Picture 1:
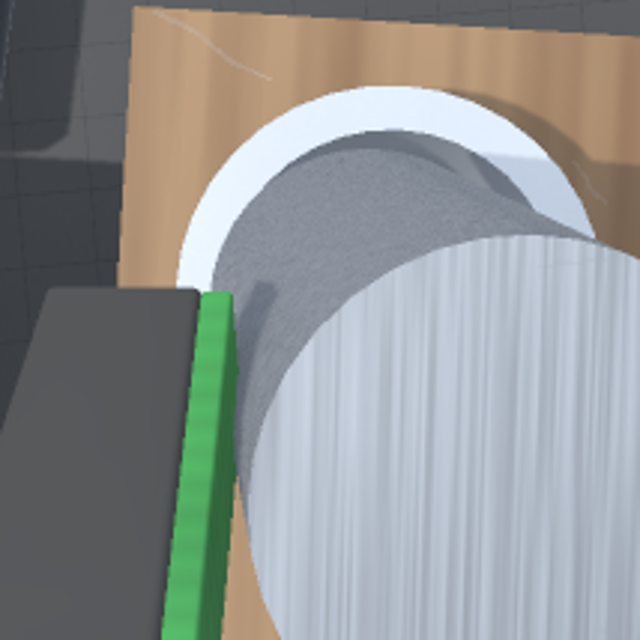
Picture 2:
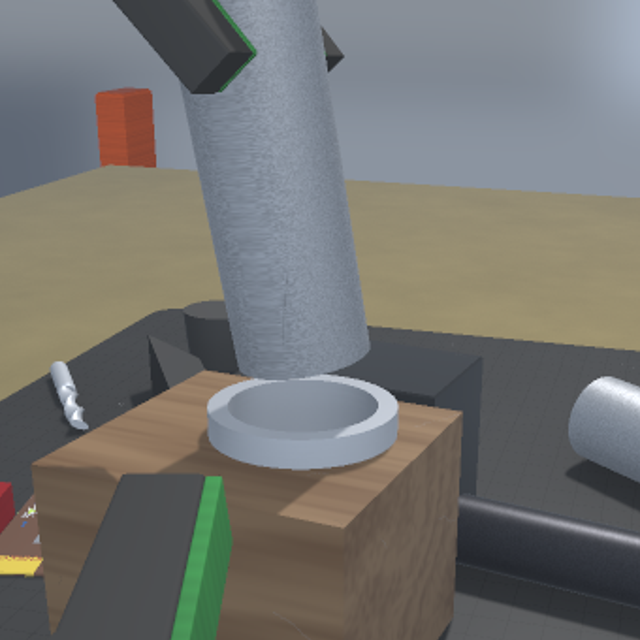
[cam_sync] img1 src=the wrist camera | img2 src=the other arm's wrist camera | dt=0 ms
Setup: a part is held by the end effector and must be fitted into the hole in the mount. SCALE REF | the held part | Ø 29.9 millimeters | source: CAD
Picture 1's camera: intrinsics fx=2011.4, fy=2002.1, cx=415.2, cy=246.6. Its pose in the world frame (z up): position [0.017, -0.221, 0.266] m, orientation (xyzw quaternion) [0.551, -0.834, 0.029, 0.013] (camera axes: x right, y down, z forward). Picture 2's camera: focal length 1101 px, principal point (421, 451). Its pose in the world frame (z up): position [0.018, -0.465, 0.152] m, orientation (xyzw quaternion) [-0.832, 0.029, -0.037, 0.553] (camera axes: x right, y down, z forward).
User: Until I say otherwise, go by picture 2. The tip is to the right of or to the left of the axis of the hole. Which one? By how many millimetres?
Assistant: 0 mm

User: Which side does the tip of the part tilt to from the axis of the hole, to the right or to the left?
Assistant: right

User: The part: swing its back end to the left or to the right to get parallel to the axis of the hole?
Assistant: right

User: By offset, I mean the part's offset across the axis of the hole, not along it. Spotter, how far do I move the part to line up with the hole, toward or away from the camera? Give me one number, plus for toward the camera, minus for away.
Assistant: +3 mm

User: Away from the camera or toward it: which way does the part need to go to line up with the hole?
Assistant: toward
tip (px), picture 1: (367, 305)
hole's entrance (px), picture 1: (391, 298)
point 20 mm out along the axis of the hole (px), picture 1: (400, 296)
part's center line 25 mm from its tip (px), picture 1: (398, 345)
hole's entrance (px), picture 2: (303, 404)
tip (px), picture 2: (304, 355)
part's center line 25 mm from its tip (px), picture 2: (285, 247)
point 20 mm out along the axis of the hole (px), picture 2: (302, 319)
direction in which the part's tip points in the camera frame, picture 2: [0.13, 0.90, 0.41]
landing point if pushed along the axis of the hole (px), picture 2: (305, 400)
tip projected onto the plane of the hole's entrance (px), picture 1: (364, 305)

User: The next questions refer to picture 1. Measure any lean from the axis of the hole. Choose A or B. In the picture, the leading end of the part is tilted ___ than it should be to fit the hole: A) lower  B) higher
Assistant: B

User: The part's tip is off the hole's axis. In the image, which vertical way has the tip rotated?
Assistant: Up
